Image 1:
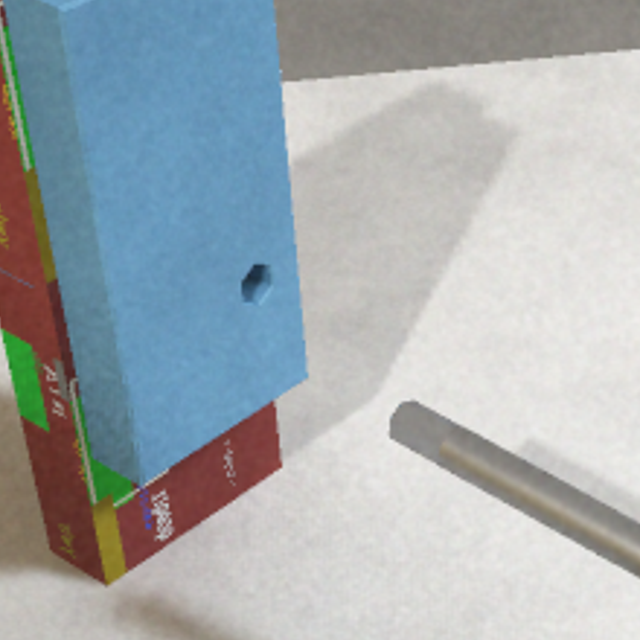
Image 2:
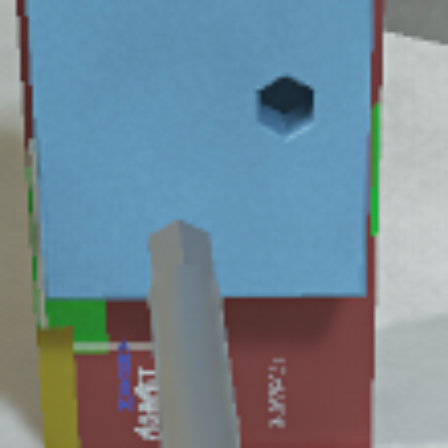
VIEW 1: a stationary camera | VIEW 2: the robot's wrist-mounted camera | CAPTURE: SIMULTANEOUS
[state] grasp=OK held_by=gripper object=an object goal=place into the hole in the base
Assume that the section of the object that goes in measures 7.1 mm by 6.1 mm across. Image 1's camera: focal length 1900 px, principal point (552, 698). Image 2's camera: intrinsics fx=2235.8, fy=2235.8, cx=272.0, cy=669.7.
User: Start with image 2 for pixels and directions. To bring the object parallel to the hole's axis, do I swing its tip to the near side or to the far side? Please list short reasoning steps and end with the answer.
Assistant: If it were straight, the object would be seen about 22° from end-on
It's seen about 28° from end-on
Its rear end leans 28 - 22 = 6° to the far side, so its tip points to the near side
=> far side
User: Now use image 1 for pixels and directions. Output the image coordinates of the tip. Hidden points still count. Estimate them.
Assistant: (400, 418)
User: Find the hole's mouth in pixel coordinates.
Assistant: (257, 284)
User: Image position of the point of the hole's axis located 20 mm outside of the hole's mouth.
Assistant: (346, 329)
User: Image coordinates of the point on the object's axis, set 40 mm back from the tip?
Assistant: (616, 537)
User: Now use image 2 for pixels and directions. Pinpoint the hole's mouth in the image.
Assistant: (285, 107)
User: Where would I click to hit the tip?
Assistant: (179, 248)
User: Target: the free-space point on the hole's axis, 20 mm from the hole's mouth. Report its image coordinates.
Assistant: (291, 168)
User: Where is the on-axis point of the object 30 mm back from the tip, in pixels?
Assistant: (196, 403)
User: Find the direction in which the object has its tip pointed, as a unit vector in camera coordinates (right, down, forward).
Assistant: [-0.08, -0.62, 0.78]
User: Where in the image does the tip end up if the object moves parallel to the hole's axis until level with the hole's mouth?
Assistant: (182, 109)
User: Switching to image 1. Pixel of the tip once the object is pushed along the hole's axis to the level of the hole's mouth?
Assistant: (204, 317)
